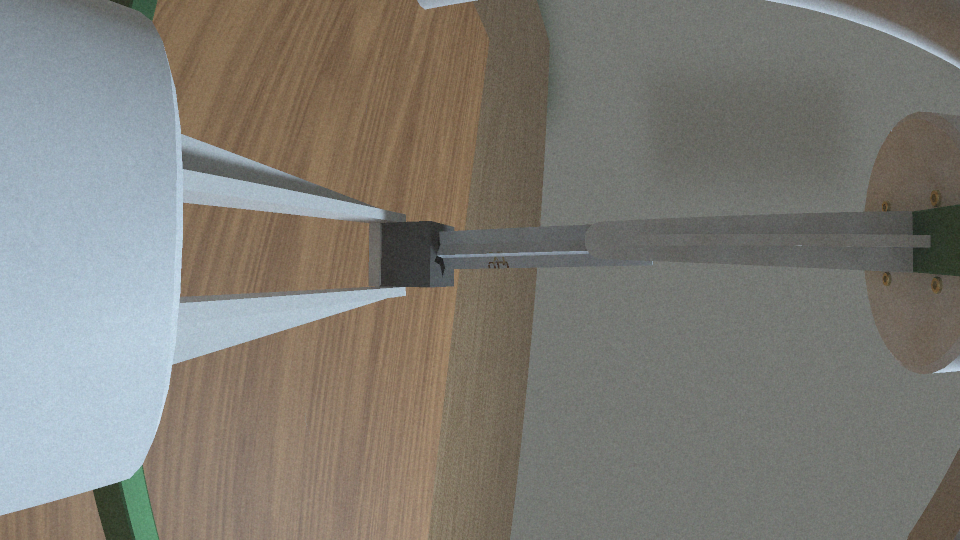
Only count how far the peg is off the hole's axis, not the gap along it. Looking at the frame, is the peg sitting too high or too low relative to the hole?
Too high
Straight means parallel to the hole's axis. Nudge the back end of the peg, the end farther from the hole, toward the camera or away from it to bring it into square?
Away from it
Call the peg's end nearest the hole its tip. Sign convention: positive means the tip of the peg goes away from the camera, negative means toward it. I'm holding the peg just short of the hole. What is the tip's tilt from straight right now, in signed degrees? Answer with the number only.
3
